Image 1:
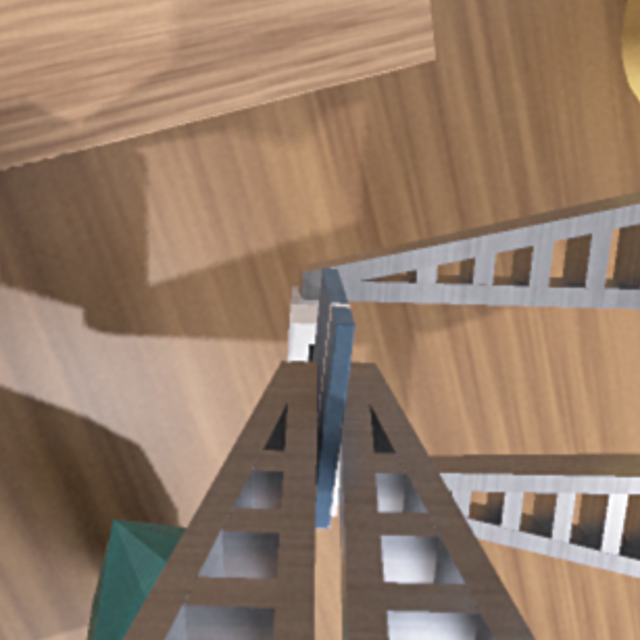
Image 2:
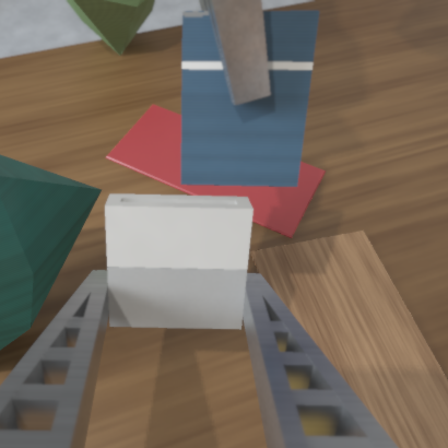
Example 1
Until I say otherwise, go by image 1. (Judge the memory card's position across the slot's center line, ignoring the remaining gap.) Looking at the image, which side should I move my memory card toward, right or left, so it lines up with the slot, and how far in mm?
Left, 1 mm
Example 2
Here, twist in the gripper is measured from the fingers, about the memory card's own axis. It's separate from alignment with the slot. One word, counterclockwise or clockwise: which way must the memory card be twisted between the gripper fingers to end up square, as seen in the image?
counterclockwise
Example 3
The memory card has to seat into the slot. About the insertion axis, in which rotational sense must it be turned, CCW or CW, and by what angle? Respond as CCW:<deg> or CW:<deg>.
CCW:3
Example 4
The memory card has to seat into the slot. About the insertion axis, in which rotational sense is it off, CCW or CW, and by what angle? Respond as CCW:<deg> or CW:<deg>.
CW:3
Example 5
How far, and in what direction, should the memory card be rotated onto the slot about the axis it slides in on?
3 degrees counterclockwise
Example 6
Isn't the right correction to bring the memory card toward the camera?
No
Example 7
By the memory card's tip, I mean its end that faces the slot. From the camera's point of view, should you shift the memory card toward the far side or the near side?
The far side
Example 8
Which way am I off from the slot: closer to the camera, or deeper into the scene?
Closer to the camera.
